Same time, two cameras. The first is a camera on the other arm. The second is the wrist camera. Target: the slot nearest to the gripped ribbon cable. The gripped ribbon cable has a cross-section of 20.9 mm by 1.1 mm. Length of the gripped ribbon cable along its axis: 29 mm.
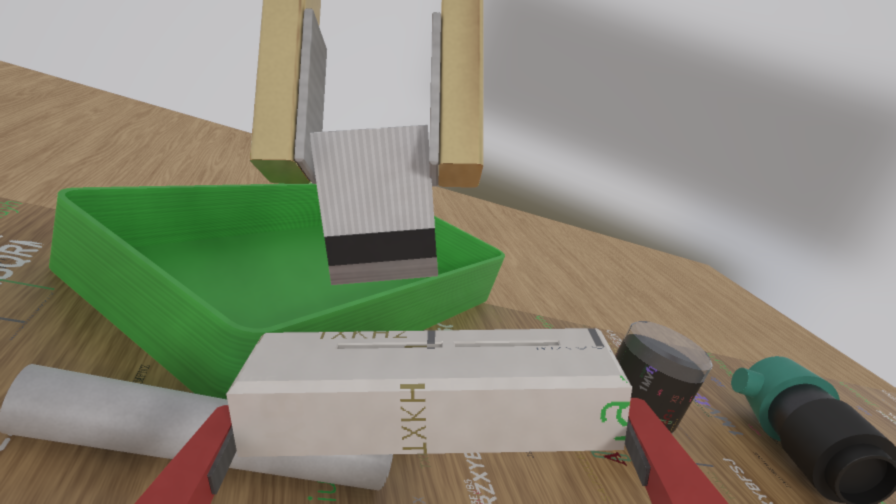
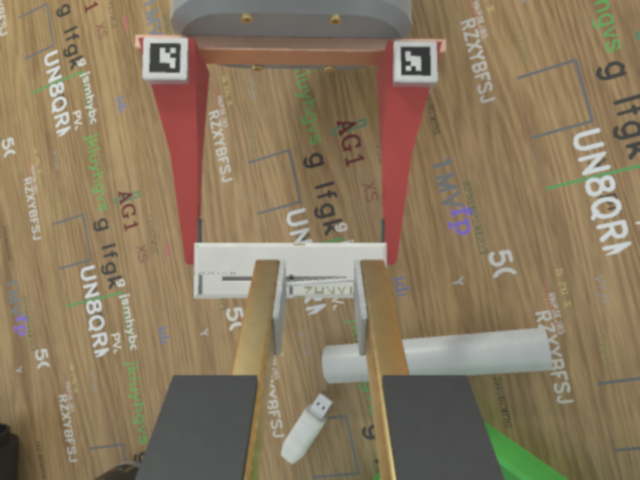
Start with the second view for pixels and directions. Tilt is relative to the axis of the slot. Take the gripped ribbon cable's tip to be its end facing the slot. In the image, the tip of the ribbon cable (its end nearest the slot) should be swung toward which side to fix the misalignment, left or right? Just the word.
right
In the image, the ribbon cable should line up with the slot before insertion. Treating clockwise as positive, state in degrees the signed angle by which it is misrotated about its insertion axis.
-4°
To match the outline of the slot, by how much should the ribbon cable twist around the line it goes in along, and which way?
Clockwise, 4°.
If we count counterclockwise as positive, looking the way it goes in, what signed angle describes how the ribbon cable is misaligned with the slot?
4°
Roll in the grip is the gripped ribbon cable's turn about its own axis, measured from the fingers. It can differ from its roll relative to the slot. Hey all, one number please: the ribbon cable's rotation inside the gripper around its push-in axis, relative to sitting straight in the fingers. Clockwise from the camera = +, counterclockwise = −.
-4°
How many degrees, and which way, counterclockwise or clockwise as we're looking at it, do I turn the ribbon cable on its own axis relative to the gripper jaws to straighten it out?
4 degrees clockwise
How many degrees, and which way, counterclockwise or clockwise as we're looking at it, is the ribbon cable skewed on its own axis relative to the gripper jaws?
4 degrees counterclockwise
